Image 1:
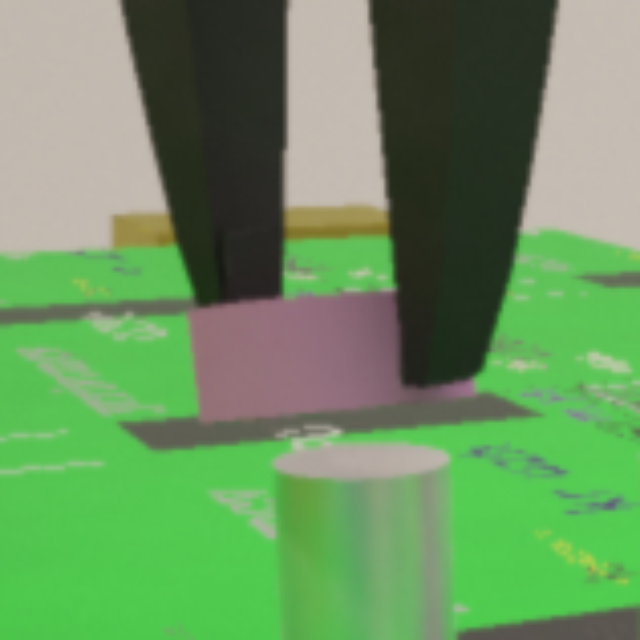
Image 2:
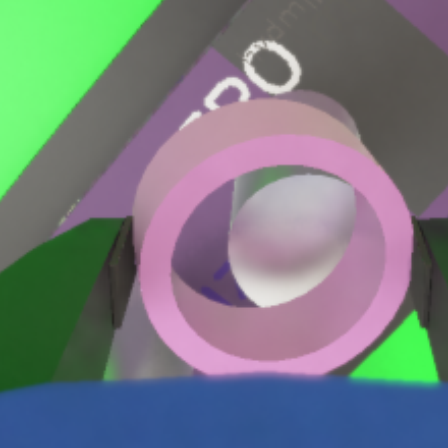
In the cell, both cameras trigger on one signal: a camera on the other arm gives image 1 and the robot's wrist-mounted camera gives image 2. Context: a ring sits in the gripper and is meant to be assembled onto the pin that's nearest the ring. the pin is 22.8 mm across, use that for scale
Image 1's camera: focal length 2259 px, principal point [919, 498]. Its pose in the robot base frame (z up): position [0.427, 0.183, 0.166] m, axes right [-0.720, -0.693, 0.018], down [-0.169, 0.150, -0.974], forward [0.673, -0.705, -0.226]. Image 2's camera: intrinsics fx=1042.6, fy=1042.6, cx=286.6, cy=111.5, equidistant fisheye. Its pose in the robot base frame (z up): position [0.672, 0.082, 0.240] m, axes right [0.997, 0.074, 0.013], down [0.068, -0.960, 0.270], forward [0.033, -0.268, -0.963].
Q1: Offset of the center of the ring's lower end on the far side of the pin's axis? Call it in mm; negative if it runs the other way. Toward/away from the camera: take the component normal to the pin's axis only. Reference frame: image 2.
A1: -8.1
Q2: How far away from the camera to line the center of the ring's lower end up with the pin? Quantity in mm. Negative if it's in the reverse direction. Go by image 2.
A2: 8.1
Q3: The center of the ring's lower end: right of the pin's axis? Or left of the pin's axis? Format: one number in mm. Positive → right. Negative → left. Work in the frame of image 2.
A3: -6.5
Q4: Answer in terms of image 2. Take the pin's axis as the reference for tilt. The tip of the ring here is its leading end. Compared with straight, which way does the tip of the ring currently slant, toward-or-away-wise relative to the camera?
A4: Toward the camera
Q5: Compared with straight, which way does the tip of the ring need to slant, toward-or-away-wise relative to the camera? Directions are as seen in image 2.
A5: Away from the camera
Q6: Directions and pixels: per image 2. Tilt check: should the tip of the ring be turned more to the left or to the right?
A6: right
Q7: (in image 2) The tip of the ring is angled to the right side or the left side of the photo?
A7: It is angled to the left side.
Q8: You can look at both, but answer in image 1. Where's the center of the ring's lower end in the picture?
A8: [340, 411]
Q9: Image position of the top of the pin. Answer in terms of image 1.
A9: [361, 460]
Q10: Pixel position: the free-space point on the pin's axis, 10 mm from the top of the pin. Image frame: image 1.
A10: [359, 385]
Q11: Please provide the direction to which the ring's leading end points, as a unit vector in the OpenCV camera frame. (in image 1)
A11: [0.10, 0.99, 0.07]
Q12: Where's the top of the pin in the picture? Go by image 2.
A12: [307, 249]
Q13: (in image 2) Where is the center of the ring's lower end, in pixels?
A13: [259, 220]
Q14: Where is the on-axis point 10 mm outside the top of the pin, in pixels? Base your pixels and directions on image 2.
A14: [309, 278]
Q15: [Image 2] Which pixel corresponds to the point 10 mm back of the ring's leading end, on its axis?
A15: [273, 252]
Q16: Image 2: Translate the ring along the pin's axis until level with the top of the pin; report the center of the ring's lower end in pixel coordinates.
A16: [260, 197]
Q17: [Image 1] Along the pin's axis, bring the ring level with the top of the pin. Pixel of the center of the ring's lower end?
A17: [343, 477]
